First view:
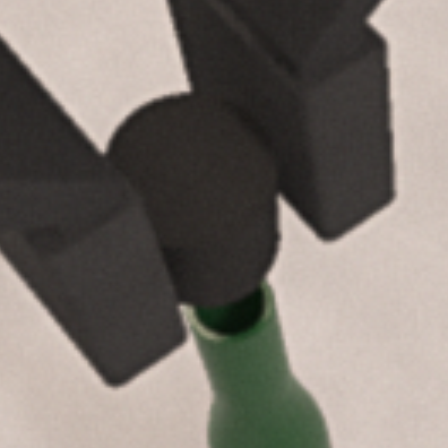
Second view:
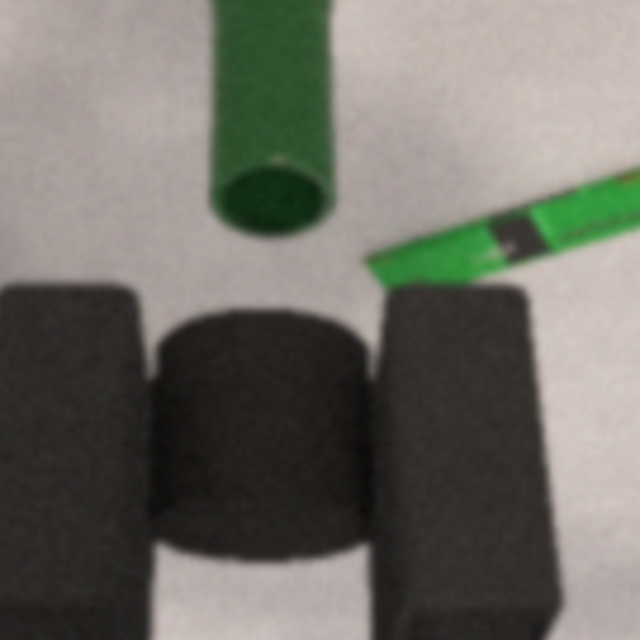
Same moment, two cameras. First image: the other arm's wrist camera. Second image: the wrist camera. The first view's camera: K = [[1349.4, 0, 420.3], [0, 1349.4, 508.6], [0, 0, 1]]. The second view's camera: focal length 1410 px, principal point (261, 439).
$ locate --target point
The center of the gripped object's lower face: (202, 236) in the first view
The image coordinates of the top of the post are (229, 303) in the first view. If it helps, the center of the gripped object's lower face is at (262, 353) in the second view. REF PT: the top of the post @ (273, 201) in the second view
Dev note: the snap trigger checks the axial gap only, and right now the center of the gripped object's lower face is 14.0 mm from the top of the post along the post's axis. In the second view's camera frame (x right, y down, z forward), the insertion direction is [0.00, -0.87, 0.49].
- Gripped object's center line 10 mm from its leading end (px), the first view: (193, 187)
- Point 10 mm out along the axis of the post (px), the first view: (215, 253)
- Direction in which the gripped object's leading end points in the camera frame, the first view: [-0.07, 0.25, 0.96]
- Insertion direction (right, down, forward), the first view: [0.02, 0.37, 0.93]
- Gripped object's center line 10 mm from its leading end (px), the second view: (261, 484)
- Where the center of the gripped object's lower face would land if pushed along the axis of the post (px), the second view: (262, 201)
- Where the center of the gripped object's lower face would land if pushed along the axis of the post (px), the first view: (223, 307)
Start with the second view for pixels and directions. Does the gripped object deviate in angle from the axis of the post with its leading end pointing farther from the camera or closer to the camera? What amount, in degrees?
9° closer
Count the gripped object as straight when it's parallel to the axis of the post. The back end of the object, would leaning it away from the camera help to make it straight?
No
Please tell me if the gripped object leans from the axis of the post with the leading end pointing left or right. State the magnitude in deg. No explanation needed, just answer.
0°
